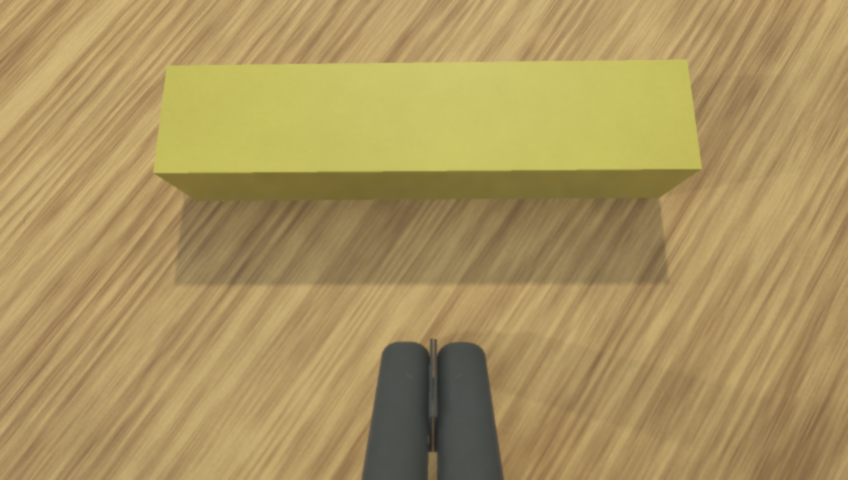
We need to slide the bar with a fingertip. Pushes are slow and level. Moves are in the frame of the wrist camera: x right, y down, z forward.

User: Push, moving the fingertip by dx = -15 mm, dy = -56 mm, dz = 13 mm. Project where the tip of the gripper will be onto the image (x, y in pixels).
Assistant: (377, 138)

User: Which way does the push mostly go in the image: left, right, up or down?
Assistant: up

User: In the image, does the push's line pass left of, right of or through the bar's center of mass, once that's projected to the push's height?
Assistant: Left of it

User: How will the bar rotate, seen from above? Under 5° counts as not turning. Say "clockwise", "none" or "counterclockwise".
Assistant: clockwise
